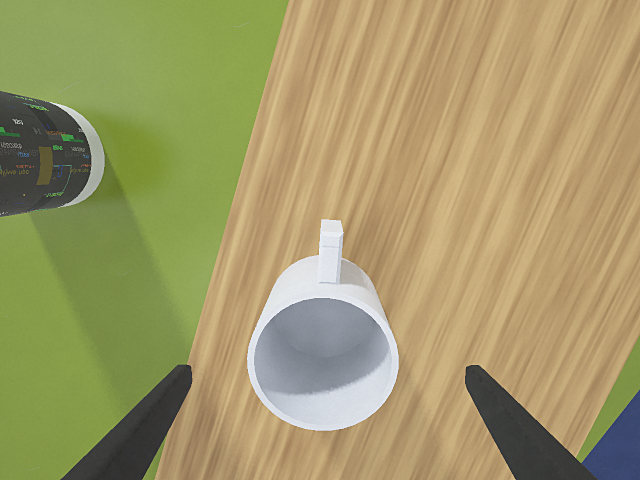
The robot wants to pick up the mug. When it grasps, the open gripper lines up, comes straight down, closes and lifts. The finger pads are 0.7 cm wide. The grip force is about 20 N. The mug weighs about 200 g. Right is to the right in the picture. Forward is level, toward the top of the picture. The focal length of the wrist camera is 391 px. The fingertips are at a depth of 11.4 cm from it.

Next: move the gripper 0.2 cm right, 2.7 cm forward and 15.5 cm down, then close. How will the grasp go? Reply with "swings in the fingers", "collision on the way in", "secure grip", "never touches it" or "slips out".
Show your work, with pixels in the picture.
Open fingertips: [270, 215] and [390, 214]
Their height above the table: 0.5 cm
Way in: clear.
The fingers overlap it by 6.2 cm from their tips.
Width at the pads: 1.2 cm
Once gripped, the pads press on it head-on.
Weight: about 200 g
Center of mass: [324, 318], 6.0 cm horizontally from the middle of where it's gripped
The pads can hold that.
Answer: secure grip
